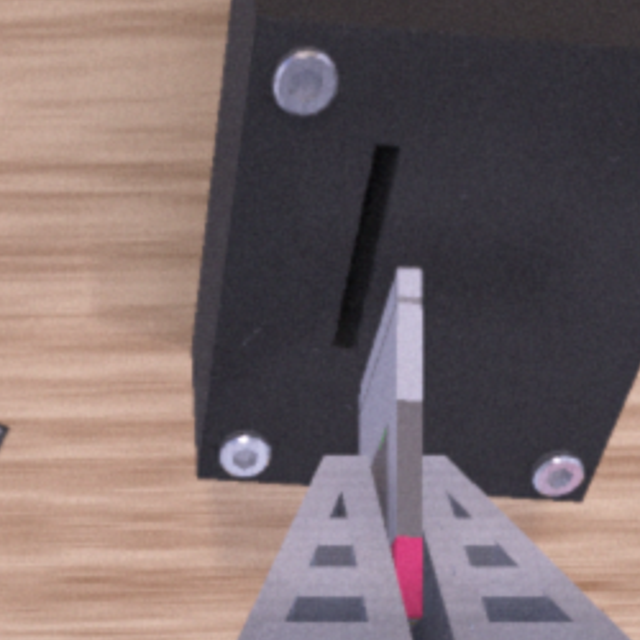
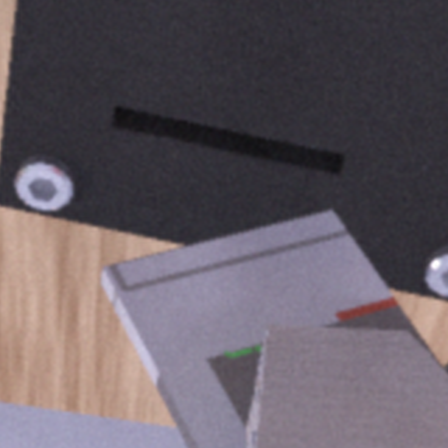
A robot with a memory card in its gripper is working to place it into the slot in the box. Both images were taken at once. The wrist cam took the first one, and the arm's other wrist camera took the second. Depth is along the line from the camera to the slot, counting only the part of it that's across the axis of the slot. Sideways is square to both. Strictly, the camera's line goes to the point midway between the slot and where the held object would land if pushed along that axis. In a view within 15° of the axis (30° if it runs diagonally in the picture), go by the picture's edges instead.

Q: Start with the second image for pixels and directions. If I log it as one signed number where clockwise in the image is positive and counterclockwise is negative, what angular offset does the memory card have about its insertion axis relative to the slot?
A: -5°
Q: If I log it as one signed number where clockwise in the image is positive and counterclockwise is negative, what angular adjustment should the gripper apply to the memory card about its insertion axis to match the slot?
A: 5°
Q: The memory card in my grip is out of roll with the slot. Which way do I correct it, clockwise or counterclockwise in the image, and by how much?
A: Clockwise, by 5°.
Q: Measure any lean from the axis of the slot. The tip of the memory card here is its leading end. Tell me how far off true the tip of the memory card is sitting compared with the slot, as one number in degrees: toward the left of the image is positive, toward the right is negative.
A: 30°
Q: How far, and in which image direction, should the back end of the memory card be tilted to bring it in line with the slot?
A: 30° to the left
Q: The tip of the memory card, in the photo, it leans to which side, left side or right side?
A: left
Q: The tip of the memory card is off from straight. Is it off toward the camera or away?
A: toward
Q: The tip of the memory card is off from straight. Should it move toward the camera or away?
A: away
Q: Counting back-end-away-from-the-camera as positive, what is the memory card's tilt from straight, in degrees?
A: 7 degrees
